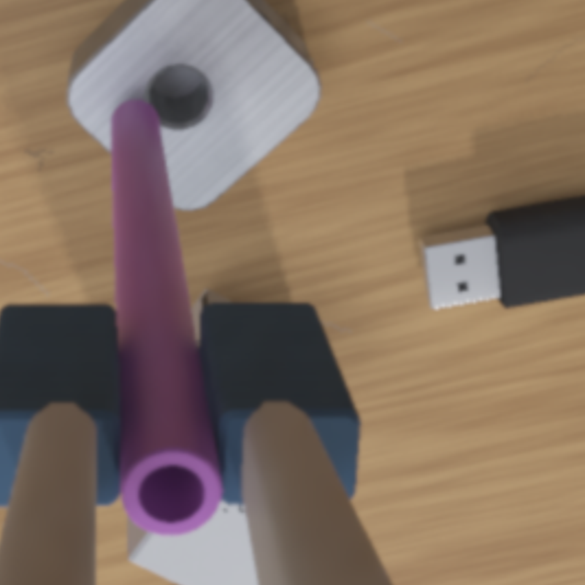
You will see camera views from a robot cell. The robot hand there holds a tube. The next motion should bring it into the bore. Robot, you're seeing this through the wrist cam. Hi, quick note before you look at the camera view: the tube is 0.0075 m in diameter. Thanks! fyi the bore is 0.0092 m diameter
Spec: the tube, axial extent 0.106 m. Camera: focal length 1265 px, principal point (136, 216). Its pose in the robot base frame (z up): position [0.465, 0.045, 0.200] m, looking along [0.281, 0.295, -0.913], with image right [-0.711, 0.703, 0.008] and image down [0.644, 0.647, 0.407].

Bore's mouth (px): (178, 97)
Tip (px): (134, 123)
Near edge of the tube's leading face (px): (132, 99)
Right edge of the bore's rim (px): (208, 95)
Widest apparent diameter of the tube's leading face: 49 px
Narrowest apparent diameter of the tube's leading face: 47 px
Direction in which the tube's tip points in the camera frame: [-0.03, -0.33, 0.94]
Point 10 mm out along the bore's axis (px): (181, 119)
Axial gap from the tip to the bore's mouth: 2 mm
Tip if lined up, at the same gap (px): (179, 100)
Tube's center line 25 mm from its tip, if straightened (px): (136, 185)
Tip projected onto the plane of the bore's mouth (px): (134, 119)
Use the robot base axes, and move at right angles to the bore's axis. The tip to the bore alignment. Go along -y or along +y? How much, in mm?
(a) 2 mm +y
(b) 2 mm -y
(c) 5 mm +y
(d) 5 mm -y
a
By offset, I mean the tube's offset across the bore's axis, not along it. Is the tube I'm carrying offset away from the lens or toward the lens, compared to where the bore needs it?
It's offset away from the lens.
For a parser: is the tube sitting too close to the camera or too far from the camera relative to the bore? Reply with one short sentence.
It is too far from the camera.
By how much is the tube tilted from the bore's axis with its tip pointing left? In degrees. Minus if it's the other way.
1
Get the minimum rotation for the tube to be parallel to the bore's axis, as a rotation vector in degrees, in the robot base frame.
[-3, 4, 0]
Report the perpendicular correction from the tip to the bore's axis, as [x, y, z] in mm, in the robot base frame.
[-7.3, 2.2, 0.0]
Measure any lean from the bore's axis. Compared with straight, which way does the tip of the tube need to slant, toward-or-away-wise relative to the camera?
Toward the camera
